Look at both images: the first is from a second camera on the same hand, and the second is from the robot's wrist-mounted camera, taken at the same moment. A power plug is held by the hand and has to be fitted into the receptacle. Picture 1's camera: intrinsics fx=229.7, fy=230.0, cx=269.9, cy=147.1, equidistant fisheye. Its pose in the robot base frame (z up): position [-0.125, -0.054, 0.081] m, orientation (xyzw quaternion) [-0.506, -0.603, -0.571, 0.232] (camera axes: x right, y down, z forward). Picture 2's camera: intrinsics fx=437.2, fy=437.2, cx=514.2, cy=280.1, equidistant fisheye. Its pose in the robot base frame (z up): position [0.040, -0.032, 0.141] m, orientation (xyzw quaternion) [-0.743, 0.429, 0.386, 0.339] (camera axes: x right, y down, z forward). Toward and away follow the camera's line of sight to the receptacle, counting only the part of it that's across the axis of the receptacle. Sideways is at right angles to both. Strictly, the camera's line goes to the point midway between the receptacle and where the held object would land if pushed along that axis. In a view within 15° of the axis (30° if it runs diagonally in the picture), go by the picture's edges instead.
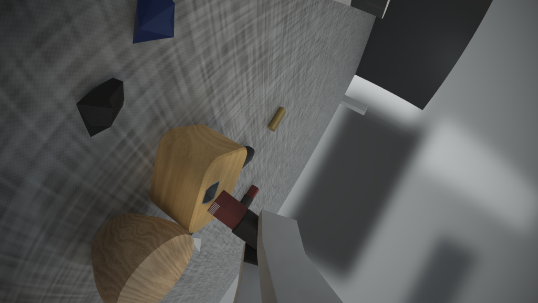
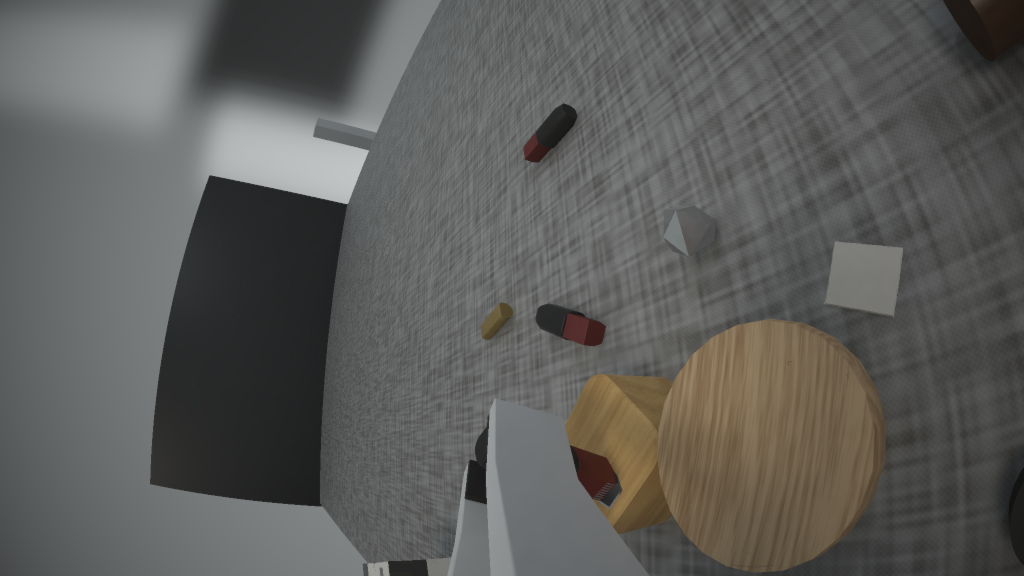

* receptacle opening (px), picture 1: [210, 193]
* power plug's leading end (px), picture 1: [214, 201]
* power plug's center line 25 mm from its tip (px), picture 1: [250, 227]
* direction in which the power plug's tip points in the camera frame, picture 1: [-0.79, -0.61, -0.02]
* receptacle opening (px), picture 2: [606, 486]
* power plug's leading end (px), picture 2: [602, 480]
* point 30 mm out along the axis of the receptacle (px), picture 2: [534, 495]
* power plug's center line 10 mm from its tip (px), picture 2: [580, 474]
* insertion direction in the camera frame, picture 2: [0.86, 0.17, 0.47]
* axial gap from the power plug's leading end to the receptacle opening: 3.7 mm
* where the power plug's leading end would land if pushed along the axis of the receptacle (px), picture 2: [610, 479]
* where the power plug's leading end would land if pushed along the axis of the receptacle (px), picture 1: [209, 197]
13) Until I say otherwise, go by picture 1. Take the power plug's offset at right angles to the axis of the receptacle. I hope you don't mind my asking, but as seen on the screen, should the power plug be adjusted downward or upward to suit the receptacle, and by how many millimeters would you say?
Upward, 2.5 mm
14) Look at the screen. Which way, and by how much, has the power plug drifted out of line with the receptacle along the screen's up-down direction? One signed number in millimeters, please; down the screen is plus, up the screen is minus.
+2.5 mm
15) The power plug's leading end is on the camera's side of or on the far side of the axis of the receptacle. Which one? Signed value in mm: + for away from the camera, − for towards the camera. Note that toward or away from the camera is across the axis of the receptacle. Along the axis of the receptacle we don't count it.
2.2
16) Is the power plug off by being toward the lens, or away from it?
Away from the lens, 2.2 mm.
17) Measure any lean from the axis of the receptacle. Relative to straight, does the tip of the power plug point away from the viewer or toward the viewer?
toward
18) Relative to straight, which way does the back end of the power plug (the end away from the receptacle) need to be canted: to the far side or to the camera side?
Camera side
